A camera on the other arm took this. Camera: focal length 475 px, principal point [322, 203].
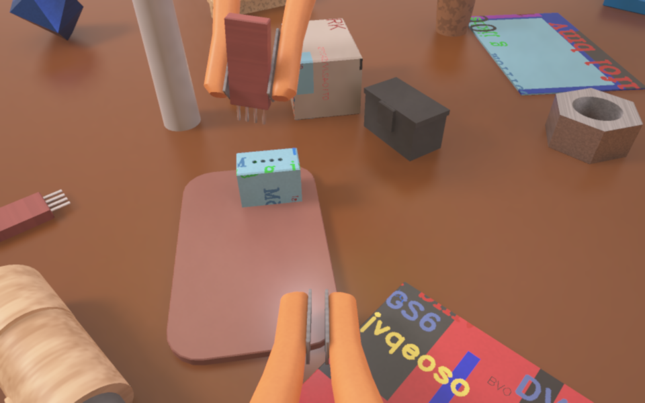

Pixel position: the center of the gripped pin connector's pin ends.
[251, 121]
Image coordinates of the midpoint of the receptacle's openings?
[267, 160]
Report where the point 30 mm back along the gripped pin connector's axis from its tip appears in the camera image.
[247, 22]
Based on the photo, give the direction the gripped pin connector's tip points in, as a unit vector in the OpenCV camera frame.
[-0.07, 0.73, 0.68]
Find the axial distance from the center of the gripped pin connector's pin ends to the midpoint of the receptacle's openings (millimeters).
8.8 mm
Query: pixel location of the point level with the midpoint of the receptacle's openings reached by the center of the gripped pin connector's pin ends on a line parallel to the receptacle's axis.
[254, 145]
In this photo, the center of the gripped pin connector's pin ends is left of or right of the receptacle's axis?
left
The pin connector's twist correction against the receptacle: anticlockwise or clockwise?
The twist correction is anticlockwise.
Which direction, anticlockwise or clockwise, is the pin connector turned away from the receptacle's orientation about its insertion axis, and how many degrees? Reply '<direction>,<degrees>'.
clockwise,18
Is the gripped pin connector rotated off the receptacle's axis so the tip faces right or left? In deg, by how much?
left, 5°
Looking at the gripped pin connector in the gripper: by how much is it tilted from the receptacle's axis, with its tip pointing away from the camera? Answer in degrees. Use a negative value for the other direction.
2
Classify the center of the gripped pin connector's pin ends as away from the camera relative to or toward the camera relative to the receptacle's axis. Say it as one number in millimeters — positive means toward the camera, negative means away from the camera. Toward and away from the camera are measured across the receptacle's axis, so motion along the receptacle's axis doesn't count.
-8.2
